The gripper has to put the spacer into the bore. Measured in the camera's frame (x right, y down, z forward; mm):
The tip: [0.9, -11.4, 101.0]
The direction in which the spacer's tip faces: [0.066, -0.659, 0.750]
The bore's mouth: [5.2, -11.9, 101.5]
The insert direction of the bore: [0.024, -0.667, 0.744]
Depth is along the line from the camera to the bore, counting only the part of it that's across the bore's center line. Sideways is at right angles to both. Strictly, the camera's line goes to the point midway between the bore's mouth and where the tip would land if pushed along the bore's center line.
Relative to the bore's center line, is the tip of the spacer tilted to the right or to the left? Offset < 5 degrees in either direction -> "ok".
ok
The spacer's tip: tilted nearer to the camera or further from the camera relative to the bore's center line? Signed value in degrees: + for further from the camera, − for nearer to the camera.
1
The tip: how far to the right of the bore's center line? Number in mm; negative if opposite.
-4.3
